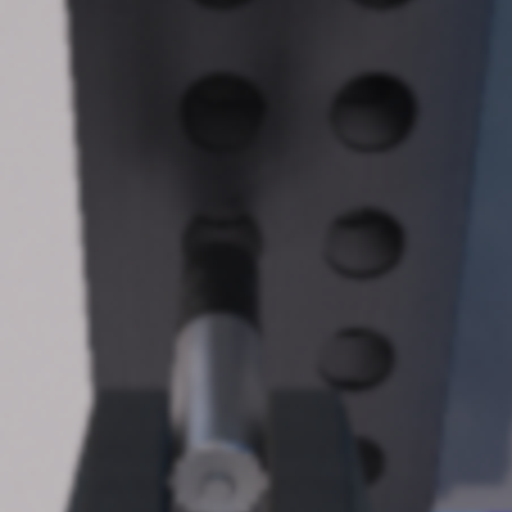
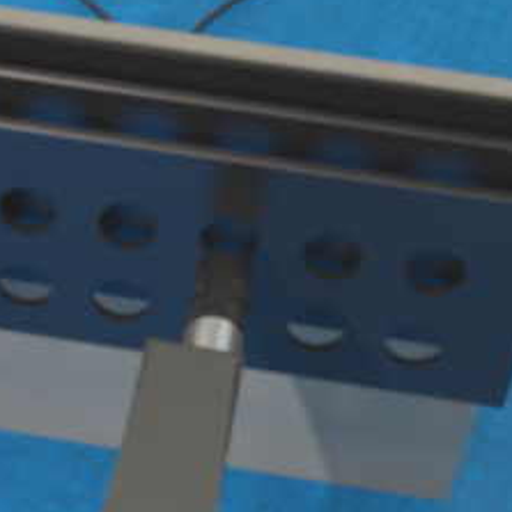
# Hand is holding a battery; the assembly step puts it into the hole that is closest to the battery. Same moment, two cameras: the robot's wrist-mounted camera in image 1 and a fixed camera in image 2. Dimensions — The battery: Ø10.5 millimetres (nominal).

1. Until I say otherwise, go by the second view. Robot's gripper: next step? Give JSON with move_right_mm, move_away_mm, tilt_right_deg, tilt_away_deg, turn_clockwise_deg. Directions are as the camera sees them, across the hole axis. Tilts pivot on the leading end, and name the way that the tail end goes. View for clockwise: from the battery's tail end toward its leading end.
{"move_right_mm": -0.2, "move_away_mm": 0.3, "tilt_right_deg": 0, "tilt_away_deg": 0, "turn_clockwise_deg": 0}
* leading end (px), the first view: (220, 272)
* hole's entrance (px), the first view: (222, 244)
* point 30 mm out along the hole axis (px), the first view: (223, 368)
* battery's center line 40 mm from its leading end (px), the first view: (218, 460)
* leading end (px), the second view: (225, 269)
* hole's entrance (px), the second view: (229, 241)
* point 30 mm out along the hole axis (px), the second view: (209, 354)
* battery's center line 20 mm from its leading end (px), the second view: (212, 344)
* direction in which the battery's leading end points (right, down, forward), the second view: [0.18, -0.79, 0.59]
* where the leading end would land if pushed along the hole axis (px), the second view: (230, 240)
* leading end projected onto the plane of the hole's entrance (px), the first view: (220, 242)
